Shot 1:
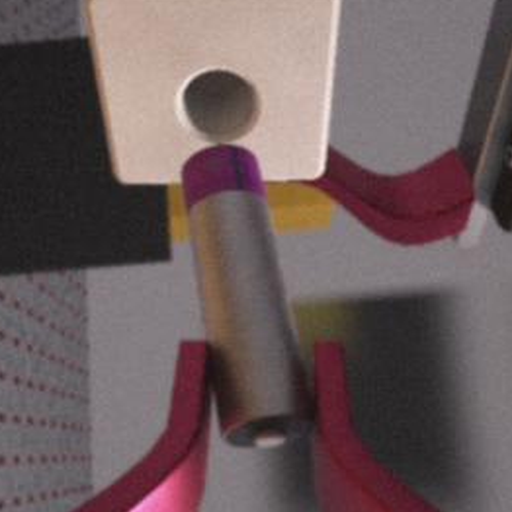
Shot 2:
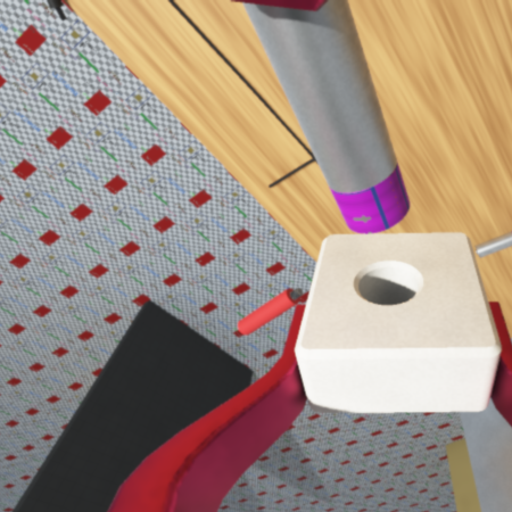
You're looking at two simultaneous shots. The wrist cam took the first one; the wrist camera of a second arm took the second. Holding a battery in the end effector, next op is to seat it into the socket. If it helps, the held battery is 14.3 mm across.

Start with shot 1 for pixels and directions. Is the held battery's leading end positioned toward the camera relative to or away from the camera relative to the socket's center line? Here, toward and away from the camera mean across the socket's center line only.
away
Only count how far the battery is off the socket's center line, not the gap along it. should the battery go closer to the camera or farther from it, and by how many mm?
closer to the camera, 1.7 mm
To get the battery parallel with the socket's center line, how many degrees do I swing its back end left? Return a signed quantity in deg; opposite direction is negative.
8
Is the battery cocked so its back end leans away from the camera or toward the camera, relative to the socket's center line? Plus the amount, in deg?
15° away
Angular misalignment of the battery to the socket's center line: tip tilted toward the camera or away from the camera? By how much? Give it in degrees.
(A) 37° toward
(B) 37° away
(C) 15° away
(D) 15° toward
D
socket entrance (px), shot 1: x=218, y=107
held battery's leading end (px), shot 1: x=219, y=169
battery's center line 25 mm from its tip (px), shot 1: x=241, y=287
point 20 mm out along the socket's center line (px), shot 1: x=219, y=164
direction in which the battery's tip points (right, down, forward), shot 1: [-0.17, -0.86, 0.47]
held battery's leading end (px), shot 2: x=378, y=212
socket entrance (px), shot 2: x=388, y=281
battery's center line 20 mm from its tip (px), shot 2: x=344, y=125
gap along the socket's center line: 19.1 mm
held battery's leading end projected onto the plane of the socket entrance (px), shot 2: x=381, y=281
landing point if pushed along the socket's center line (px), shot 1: x=219, y=114
